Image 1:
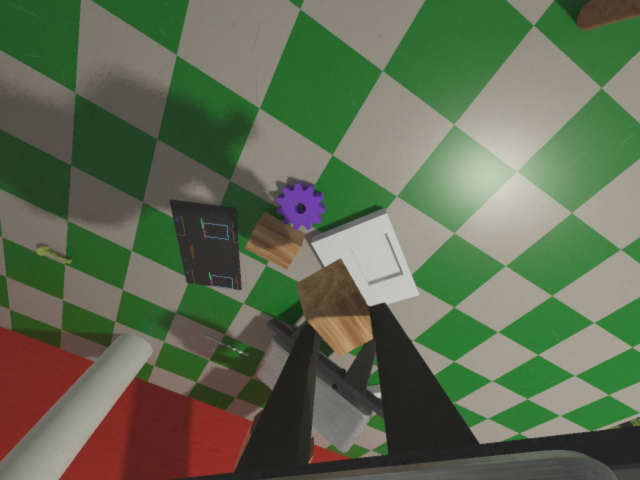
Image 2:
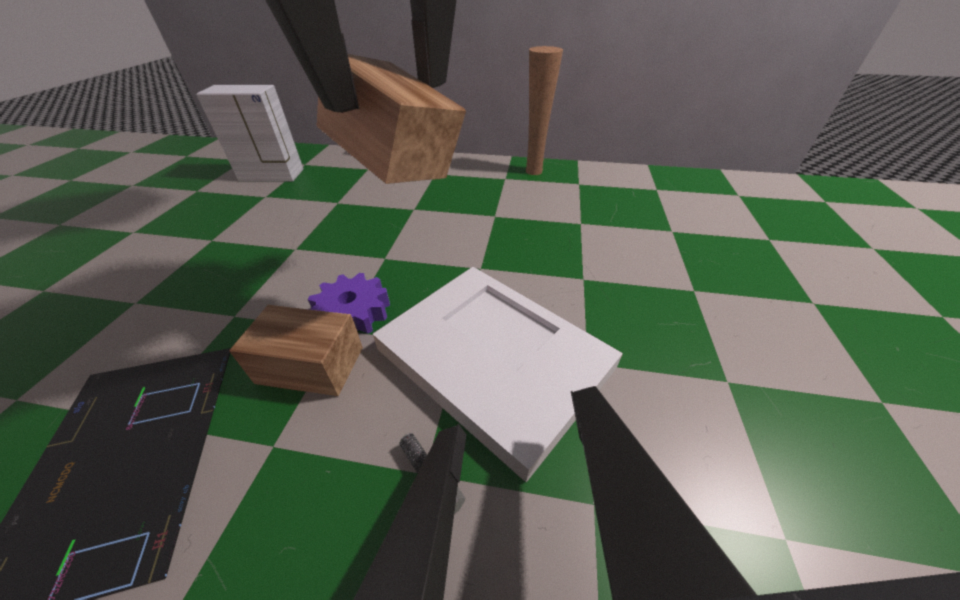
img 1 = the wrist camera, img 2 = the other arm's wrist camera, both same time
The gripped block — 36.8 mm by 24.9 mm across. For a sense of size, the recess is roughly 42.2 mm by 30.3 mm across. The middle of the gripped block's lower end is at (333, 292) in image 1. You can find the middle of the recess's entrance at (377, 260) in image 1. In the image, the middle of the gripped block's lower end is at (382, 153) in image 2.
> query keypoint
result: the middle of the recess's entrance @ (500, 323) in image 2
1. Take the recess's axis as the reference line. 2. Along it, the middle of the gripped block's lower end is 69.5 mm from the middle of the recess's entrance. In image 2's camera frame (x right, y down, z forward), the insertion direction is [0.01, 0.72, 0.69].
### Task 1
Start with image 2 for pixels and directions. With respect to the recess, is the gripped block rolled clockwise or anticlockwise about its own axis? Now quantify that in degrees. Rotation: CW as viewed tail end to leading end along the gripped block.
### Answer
0.0°
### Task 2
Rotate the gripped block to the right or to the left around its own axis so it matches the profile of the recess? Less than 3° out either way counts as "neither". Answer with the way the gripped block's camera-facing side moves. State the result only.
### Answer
neither
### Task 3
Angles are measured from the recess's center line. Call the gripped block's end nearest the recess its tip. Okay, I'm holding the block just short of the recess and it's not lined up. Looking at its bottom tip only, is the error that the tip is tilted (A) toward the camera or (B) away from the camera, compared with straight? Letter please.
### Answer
A
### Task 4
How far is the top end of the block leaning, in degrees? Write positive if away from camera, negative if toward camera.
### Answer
+1.6°
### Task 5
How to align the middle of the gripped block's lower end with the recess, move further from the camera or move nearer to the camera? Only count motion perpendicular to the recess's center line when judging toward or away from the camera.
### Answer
Nearer
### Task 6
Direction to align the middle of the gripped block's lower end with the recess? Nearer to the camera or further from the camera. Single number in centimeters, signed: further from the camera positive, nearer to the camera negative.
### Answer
-1.6
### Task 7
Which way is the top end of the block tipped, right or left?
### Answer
It's tipped right.
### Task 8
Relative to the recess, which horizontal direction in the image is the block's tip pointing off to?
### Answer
Left
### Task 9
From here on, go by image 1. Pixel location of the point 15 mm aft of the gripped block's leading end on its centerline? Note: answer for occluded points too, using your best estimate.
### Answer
(342, 314)
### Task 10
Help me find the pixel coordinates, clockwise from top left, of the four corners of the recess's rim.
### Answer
(349, 246), (386, 232), (403, 274), (368, 285)
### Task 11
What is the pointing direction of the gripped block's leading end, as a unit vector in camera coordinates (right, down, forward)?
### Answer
[-0.26, -0.52, 0.81]
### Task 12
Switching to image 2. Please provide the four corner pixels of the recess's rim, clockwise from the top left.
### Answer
(441, 318), (487, 284), (560, 328), (516, 371)
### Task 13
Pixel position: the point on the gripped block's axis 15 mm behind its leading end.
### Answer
(390, 106)
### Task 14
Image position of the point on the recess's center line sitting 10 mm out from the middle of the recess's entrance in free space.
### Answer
(500, 307)
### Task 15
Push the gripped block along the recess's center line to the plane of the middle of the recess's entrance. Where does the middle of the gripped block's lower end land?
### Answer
(411, 304)
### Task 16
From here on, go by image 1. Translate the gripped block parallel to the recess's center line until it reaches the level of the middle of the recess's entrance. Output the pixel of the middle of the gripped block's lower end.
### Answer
(336, 231)
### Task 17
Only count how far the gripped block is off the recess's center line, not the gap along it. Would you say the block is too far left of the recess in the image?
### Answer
Yes
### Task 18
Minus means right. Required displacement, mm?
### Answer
-29 mm
